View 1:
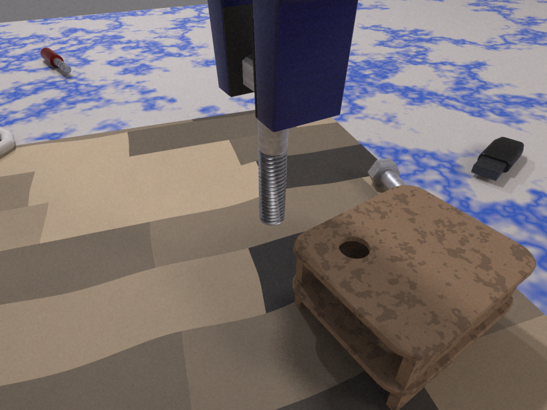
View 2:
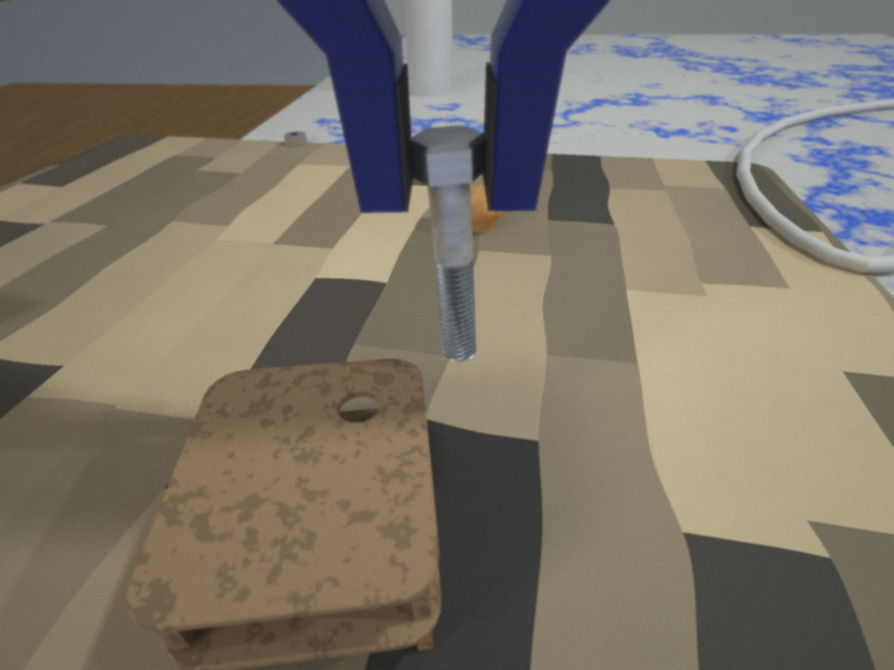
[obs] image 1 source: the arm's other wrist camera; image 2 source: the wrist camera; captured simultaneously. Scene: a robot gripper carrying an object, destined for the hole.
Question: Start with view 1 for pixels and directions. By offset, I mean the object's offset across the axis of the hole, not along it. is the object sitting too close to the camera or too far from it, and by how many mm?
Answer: too far from the camera, 8.4 mm
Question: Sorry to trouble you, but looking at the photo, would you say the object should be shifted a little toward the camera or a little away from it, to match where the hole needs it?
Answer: toward
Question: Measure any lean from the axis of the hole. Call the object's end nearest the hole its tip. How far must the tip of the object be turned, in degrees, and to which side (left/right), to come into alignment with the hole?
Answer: 2 degrees, right
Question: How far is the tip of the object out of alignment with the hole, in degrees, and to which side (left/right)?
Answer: 2 degrees, left
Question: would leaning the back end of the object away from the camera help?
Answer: yes
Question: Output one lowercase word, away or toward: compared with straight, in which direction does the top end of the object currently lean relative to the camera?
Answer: toward
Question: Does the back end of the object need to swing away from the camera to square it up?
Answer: Yes
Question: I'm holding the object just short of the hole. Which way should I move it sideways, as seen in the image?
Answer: Right.
